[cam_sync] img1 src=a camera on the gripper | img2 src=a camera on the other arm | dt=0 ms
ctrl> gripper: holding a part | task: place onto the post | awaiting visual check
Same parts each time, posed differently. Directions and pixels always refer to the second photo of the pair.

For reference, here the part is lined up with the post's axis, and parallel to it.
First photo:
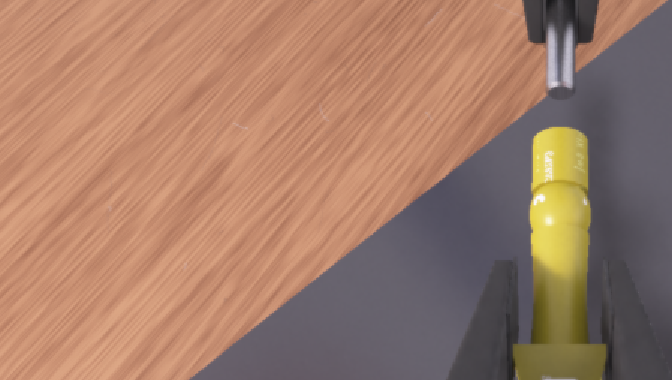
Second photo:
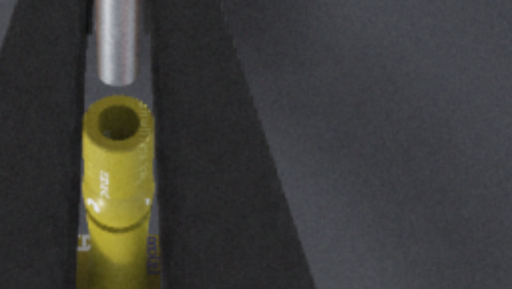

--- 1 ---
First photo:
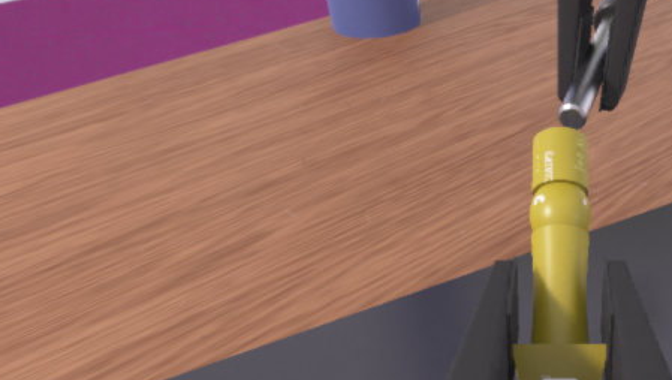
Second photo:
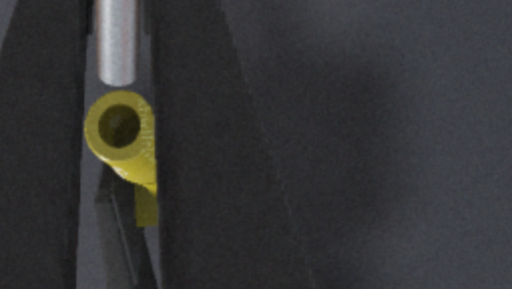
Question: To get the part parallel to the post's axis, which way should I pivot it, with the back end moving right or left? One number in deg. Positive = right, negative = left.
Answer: -13
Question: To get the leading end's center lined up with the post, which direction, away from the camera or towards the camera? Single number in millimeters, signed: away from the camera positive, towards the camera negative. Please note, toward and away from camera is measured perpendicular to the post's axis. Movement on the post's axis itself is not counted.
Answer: 1.2
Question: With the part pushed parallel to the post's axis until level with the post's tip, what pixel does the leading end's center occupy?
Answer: (119, 78)

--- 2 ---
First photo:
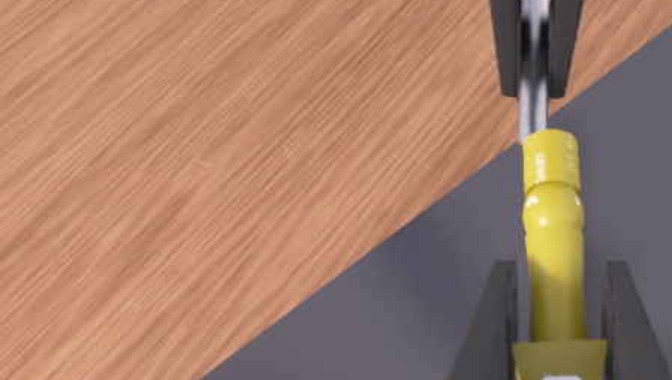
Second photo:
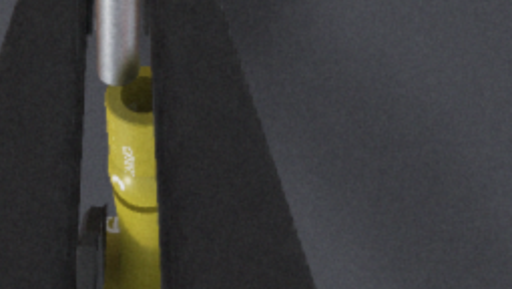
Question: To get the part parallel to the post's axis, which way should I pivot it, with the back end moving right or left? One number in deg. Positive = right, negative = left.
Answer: -2
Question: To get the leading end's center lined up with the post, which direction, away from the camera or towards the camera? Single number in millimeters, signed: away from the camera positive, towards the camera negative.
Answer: 3.4
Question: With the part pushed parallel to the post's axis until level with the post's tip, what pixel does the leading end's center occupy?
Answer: (143, 90)

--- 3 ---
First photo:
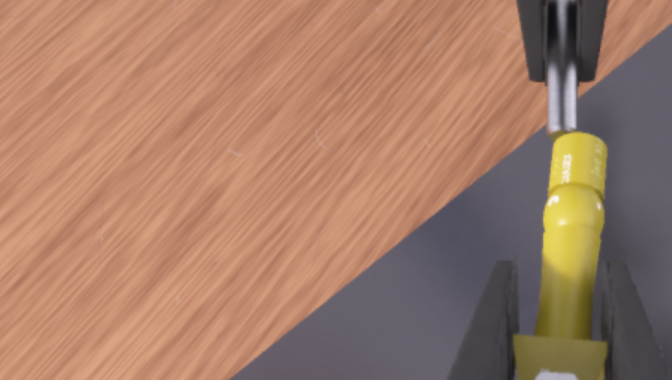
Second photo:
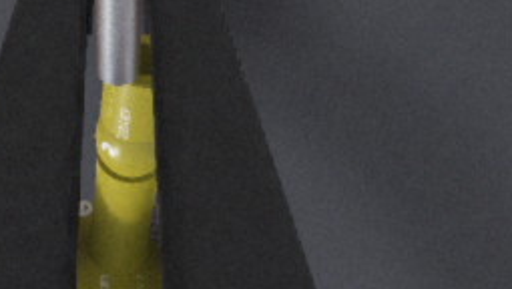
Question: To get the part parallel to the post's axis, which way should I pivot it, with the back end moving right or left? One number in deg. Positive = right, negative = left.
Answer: 5
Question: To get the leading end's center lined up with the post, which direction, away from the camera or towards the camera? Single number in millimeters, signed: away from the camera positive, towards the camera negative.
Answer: -3.2
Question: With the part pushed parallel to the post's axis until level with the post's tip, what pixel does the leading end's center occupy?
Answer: (143, 55)
